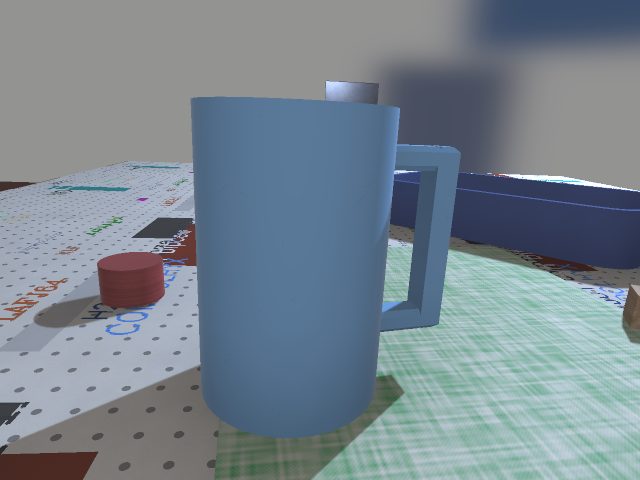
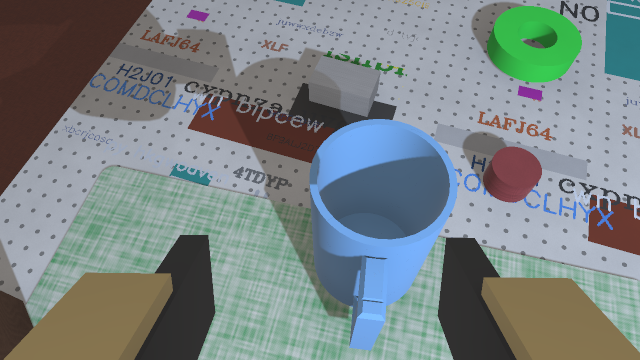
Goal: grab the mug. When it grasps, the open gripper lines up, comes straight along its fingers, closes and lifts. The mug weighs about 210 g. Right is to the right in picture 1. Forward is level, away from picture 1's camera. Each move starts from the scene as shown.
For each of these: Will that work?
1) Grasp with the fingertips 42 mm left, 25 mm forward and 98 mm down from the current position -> Yes
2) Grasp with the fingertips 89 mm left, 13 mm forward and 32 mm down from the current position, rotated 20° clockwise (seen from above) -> No
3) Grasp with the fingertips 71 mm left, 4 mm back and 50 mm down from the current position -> No
